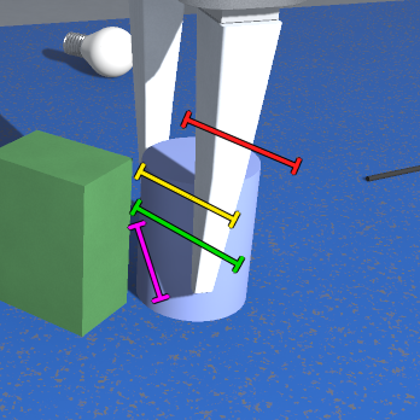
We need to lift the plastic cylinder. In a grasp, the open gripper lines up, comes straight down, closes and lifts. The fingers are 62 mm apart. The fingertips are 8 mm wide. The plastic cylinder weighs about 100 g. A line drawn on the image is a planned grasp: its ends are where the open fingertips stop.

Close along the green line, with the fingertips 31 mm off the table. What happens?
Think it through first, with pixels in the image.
Open fingertips: [135, 207] and [238, 264]
Way in: clear.
The fingers overlap it by 32 mm from their tips.
Width at the pads: 46 mm
Once gripped, the pads press on it about 10° from head-on.
Weight: about 100 g
Center of mass: [195, 227], 8 mm horizontally from the middle of where it's gripped
The pads can hold that.
Answer: It's held firmly, and lifts cleanly.
